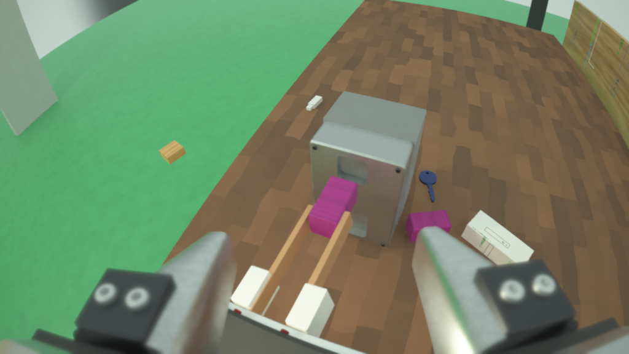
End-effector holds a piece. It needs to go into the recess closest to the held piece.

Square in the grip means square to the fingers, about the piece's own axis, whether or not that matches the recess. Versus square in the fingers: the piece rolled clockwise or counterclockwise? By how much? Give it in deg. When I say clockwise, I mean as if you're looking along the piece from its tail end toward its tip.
13° clockwise
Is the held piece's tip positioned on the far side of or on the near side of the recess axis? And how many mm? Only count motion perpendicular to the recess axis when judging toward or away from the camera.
5 mm to the far side
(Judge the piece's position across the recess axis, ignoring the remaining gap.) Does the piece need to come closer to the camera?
Yes.
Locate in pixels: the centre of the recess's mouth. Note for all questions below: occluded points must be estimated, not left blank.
[352, 170]
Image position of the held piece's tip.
[344, 188]
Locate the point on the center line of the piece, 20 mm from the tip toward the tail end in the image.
[334, 207]
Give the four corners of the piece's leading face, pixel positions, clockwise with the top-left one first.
[331, 175], [357, 183], [356, 200], [332, 193]
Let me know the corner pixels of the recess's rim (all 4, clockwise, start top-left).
[337, 154], [368, 163], [366, 186], [337, 177]
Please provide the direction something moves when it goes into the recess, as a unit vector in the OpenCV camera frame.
[0.42, -0.66, 0.62]
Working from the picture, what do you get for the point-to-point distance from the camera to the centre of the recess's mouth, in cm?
25.8 cm
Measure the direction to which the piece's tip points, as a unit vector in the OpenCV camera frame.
[0.42, -0.68, 0.60]
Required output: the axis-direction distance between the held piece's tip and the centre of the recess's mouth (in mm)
15
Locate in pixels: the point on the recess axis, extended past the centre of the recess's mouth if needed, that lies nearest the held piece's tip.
[345, 183]
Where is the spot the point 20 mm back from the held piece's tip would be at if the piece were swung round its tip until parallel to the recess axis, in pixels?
[334, 207]
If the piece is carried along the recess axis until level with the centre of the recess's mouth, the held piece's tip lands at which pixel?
[351, 175]
